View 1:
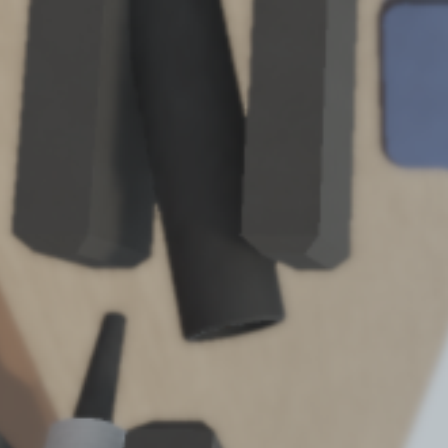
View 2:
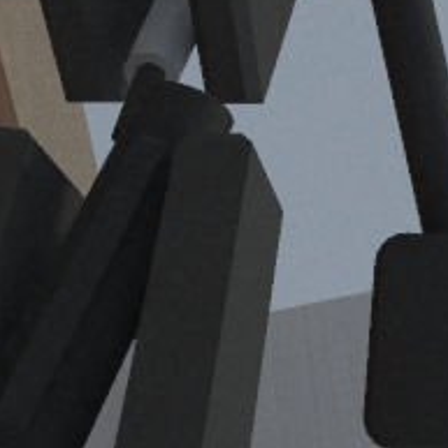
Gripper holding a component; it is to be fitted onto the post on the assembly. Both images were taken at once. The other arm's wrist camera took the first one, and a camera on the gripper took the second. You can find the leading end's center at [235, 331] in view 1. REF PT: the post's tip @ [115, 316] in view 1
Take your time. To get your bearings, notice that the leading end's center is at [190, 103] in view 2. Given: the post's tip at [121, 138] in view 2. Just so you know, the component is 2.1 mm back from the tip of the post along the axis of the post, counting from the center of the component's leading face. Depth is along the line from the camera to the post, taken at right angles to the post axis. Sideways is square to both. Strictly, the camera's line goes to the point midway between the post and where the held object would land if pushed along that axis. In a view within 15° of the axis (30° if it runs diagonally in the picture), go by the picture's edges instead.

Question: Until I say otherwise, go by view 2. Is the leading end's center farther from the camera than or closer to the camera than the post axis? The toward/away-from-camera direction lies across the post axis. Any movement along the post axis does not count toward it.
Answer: Closer
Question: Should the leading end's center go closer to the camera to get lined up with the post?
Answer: No
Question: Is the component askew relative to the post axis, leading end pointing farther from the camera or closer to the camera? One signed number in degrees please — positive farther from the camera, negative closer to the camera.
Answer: -26
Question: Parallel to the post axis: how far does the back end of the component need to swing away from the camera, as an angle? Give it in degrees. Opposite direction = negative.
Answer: -26
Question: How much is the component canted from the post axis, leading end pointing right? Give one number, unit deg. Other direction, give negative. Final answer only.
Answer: 3
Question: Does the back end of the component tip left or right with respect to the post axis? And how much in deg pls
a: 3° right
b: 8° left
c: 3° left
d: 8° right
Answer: c
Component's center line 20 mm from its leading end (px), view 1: [195, 125]
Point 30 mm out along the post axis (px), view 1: [174, 49]
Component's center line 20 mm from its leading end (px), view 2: [94, 296]
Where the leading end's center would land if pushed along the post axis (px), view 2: [195, 90]
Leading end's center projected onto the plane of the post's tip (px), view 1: [232, 352]
